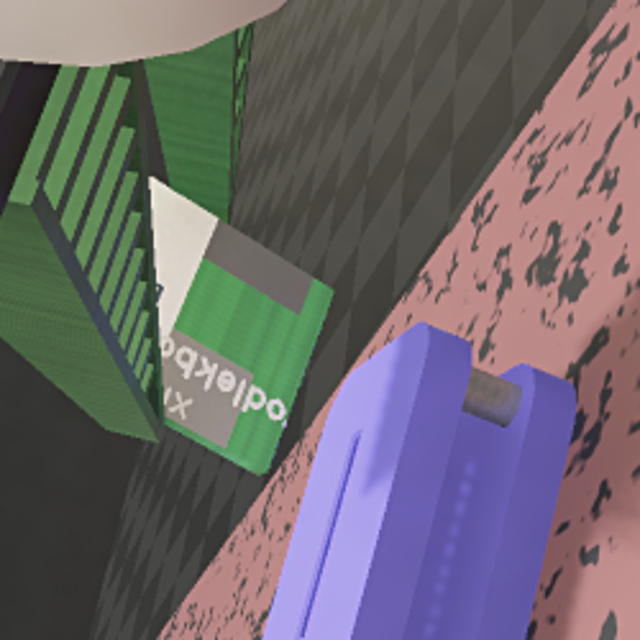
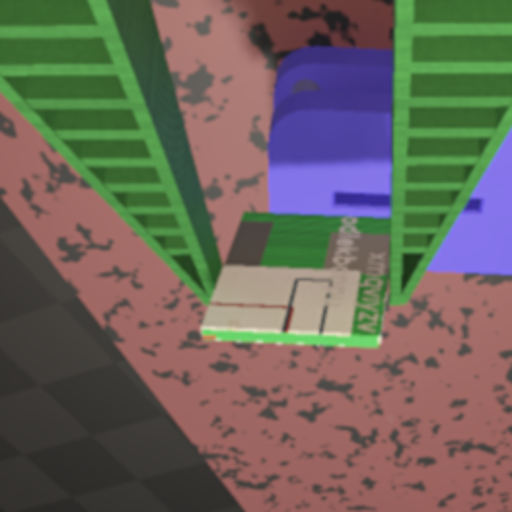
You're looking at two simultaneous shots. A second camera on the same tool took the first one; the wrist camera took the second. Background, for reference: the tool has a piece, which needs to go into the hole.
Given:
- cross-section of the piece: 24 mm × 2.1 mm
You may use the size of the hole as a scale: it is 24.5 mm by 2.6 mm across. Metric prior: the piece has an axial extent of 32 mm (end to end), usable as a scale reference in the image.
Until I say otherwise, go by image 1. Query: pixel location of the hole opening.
[328, 533]
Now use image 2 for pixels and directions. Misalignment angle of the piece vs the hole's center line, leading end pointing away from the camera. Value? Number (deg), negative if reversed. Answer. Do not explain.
+11
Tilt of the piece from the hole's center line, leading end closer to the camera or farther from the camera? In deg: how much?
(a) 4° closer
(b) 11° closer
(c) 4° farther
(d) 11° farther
d
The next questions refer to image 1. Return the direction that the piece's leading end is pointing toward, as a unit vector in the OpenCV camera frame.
[0.82, 0.46, 0.34]
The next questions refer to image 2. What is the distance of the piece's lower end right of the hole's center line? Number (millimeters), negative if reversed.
-14.4
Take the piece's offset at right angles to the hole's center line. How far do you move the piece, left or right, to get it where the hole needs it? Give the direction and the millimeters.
14.4 mm right
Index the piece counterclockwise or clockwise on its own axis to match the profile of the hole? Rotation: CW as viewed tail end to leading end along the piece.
clockwise
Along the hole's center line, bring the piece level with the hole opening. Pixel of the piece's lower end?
[321, 183]
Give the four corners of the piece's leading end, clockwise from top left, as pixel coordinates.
[244, 210], [395, 216], [395, 228], [245, 222]
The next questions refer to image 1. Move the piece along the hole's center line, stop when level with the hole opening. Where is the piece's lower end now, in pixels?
[371, 410]
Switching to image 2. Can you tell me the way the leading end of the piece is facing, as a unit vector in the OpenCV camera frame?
[0.08, -0.61, 0.79]
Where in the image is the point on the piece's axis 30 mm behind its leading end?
[292, 329]
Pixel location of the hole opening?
[408, 203]
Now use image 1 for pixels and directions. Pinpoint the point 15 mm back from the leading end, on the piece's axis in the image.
[187, 316]
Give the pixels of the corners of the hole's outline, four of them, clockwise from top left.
[352, 437], [360, 432], [303, 636], [295, 638]
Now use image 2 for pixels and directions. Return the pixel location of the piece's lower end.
[319, 219]
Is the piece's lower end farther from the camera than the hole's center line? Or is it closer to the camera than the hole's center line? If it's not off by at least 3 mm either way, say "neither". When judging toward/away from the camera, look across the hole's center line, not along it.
closer
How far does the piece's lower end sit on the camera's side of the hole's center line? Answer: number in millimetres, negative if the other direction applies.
+4.0
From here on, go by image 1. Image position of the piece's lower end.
[298, 381]
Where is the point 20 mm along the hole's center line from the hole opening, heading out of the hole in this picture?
[164, 473]
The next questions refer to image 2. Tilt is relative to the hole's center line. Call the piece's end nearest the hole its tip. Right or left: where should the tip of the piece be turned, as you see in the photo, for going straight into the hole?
left
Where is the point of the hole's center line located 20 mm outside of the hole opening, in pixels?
[410, 286]
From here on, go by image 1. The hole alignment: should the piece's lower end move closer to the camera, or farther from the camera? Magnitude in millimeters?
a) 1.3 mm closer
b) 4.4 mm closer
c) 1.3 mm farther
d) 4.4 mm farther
a
